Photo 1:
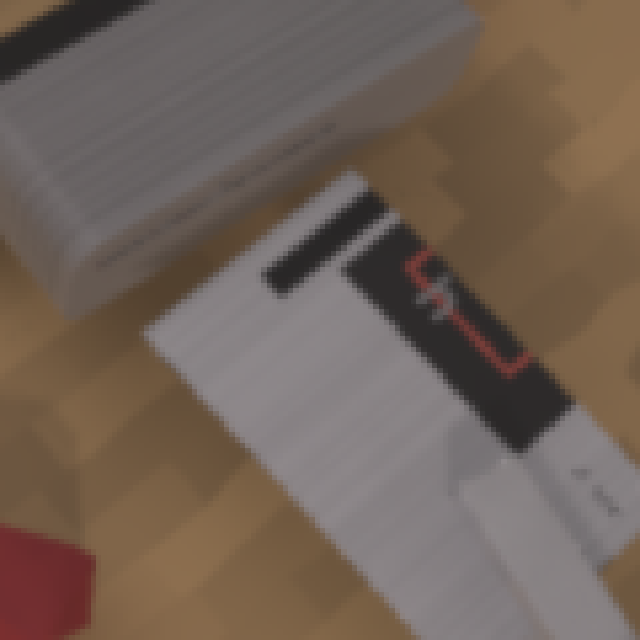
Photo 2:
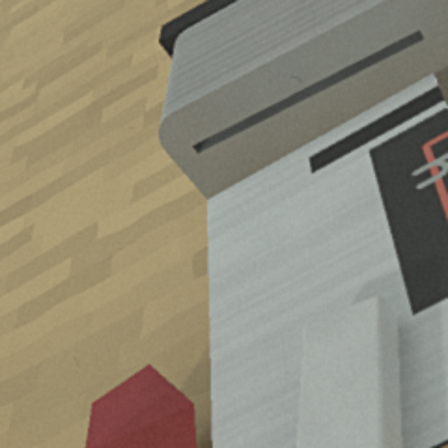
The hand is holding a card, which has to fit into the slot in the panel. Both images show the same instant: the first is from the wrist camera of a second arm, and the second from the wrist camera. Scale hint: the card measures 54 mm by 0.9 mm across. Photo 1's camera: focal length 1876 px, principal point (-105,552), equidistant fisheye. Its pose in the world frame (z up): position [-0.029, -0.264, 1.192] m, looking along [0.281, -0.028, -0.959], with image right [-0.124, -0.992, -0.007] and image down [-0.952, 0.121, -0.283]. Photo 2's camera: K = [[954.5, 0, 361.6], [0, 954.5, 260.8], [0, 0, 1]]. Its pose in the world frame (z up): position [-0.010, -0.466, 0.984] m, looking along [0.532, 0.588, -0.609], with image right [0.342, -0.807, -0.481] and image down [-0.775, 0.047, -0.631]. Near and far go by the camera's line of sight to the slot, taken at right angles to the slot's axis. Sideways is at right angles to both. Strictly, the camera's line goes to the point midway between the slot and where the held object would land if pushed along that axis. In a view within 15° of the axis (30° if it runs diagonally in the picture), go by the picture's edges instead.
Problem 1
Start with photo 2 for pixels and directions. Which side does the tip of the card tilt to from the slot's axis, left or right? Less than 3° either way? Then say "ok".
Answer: left

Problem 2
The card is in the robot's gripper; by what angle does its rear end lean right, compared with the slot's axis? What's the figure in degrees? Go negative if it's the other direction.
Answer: 5

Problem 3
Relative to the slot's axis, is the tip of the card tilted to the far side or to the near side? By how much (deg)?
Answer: 4° to the far side

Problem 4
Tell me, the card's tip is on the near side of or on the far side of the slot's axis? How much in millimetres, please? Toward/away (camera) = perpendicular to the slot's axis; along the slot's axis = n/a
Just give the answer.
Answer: 4.2 mm to the far side

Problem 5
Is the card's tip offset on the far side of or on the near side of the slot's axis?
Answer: far side
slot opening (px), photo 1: (218,194)
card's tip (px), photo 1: (249,248)
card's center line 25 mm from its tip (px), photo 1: (343,346)
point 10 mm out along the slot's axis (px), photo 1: (252,235)
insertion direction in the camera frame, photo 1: [-0.55, -0.80, 0.24]
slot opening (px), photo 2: (303,94)
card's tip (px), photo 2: (317,139)
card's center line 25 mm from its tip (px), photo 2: (331,210)
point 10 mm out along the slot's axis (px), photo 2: (304,121)
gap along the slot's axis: 10.4 mm
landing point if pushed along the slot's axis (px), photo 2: (316,111)
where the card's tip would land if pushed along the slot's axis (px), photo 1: (215,206)
